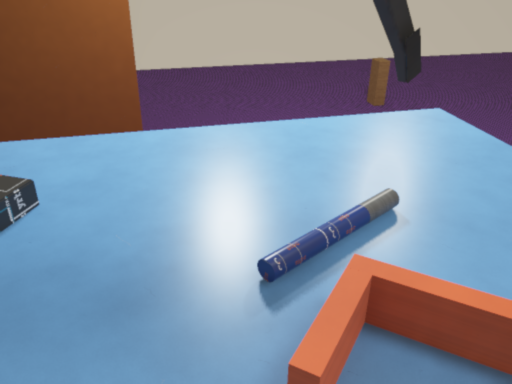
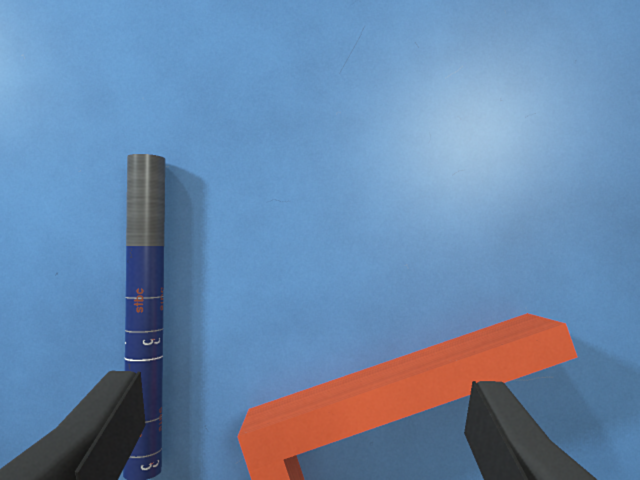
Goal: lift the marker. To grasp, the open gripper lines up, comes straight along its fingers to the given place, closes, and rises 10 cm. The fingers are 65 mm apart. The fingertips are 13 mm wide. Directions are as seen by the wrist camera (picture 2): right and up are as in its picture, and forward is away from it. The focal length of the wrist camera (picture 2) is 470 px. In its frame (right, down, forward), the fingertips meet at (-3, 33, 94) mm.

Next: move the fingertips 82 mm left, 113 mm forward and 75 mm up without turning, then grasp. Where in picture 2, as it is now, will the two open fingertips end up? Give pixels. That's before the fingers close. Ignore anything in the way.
(53, 142) and (202, 147)

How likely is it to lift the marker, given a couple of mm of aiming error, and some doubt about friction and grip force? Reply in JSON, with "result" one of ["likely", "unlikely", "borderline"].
{"result": "unlikely"}
